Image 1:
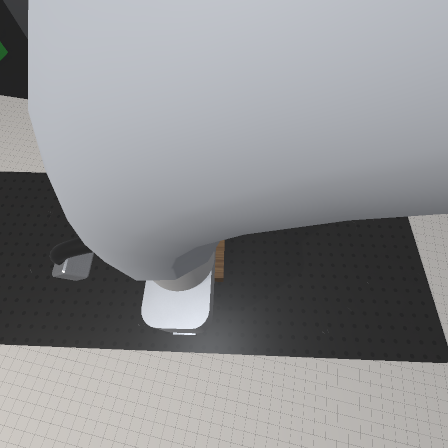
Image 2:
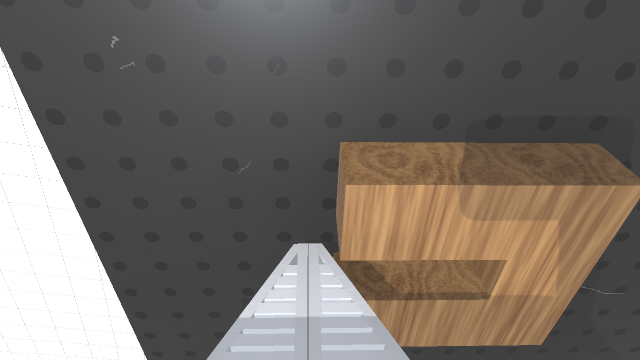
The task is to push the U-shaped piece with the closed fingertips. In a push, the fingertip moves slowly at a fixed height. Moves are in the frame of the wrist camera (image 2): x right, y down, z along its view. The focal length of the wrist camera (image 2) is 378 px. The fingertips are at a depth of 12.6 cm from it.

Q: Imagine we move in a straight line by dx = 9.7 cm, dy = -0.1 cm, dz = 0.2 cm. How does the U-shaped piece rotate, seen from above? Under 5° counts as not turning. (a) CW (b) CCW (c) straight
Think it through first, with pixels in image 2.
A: The push goes from (308, 248) to (592, 245).
In image 2, it goes mostly right.
The center of mass is at (460, 255). Projected to the push's height, it's at (456, 246).
The push's line passes through the center of mass.
Pushing right, through the center of mass, slides it with almost no turn.
Answer: c

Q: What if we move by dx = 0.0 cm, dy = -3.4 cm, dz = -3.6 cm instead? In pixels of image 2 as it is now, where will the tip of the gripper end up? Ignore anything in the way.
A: (303, 133)

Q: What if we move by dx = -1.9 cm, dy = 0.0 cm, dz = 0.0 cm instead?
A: (250, 248)
